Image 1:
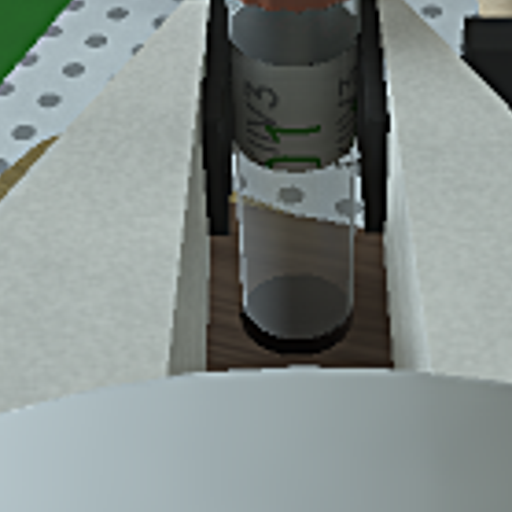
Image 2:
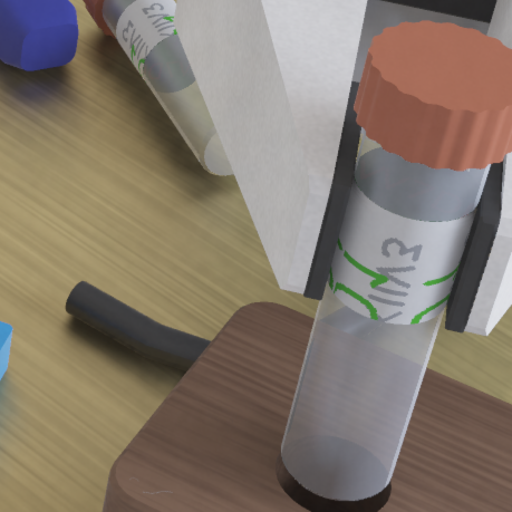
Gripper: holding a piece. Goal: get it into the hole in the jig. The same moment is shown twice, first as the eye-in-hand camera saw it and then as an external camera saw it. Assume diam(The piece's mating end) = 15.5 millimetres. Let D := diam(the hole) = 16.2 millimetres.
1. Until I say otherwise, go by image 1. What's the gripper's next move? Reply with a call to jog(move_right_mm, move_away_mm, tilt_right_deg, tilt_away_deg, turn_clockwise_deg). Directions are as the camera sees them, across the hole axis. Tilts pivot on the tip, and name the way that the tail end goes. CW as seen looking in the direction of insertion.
jog(-0.2, 0.0, 0, 0, 0)
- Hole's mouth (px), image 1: (296,313)
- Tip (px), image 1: (298,303)
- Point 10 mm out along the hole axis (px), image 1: (295,266)
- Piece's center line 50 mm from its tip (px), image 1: (293,16)
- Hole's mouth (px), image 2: (333,476)
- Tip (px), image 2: (335,464)
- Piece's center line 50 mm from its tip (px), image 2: (420,171)
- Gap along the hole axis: 2.3 mm
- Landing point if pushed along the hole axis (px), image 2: (331,475)
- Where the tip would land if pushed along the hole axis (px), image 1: (298,313)
